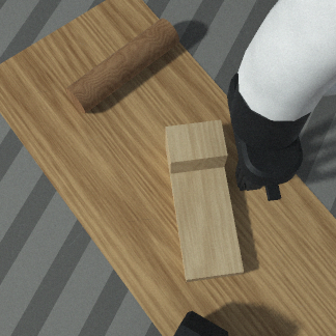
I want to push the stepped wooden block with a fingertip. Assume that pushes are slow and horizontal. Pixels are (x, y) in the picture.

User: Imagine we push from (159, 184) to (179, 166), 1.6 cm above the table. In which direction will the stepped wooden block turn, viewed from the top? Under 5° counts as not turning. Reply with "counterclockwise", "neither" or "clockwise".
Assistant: clockwise
